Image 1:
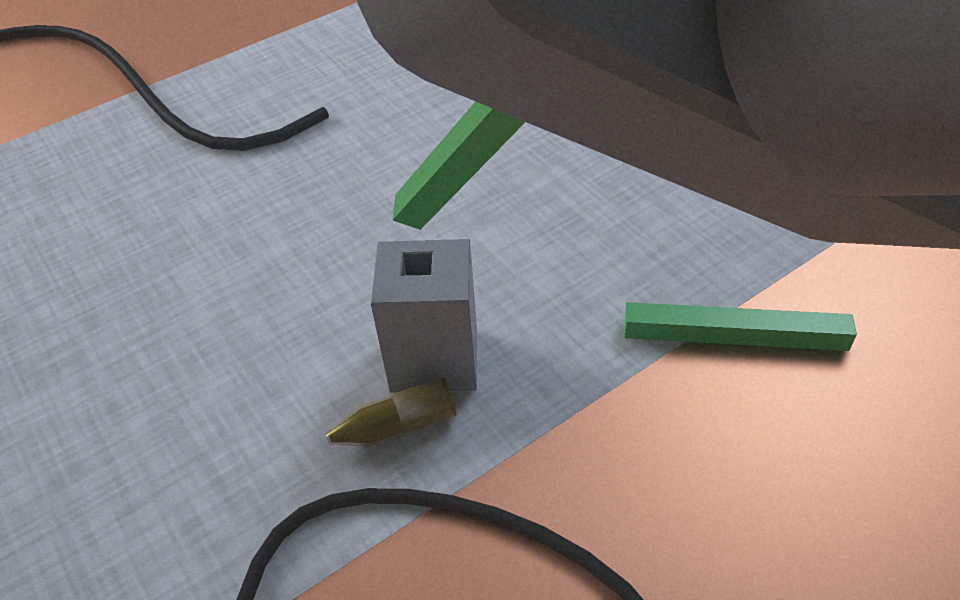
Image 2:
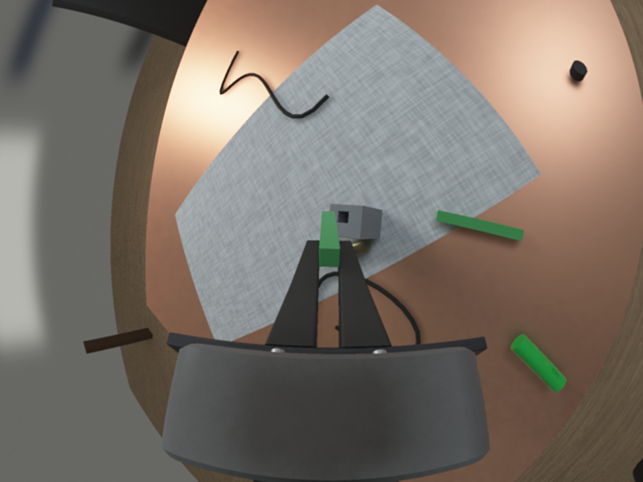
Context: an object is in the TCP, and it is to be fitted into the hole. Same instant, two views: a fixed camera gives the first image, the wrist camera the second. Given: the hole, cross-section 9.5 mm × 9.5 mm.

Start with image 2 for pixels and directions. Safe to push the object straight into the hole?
No. Tilt the object's rear end 13 degrees toward the top of the picture and 33 degrees further from the camera, pivoting on its tip. Shift the object 1.0 mm toward the top of the picture. Then push it straight in.
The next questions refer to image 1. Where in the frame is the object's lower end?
(407, 212)
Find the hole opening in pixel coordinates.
(416, 263)
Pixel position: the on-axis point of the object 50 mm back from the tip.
(489, 122)
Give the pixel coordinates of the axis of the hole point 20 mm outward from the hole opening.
(410, 218)
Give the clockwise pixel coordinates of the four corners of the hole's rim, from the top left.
(403, 253), (432, 252), (431, 273), (401, 274)
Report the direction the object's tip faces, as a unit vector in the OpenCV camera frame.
[-0.48, 0.38, 0.79]
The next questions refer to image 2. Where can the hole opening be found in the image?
(343, 217)
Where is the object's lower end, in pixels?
(328, 217)
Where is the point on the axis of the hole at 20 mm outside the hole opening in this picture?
(330, 216)
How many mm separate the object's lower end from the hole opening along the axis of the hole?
23.4 mm
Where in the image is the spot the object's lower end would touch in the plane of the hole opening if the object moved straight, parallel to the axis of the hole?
(342, 218)
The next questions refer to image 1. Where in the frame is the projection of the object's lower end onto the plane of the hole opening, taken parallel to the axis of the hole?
(415, 265)
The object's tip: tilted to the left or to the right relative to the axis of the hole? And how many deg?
left, 29 degrees
